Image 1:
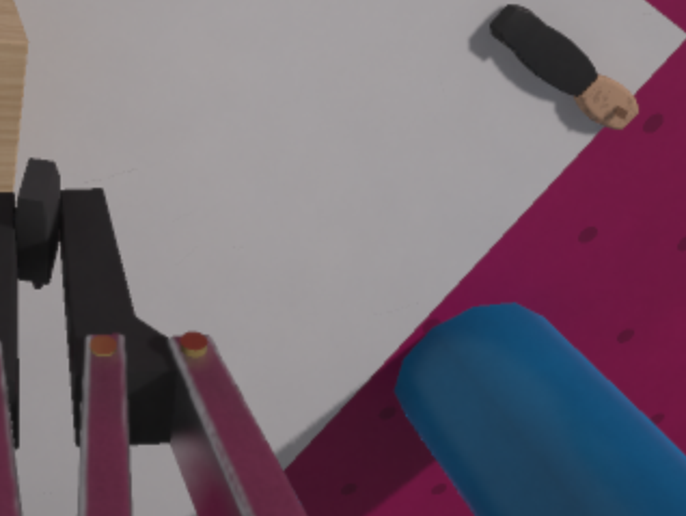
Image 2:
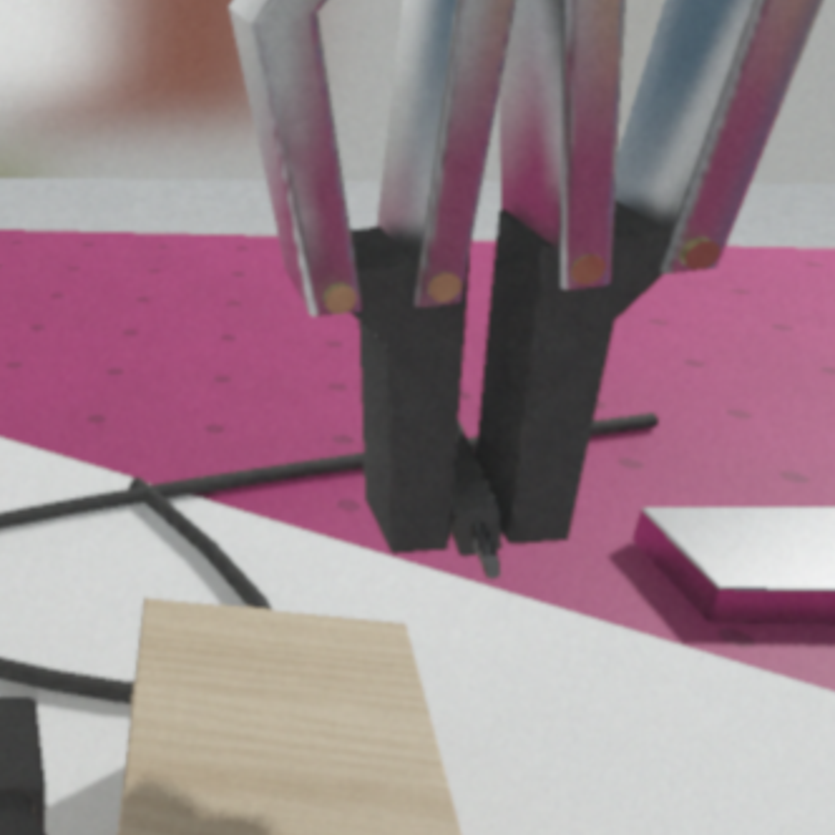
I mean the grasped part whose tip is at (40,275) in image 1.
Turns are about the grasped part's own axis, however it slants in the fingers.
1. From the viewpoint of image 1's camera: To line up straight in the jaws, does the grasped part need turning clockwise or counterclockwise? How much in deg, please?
Counterclockwise, 14°

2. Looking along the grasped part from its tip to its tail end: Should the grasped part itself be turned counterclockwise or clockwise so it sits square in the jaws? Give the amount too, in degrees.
Clockwise, 14°

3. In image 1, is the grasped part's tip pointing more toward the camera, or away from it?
Away

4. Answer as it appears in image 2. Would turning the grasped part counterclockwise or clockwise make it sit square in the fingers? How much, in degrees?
Clockwise, 14°

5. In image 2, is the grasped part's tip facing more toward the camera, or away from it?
Toward
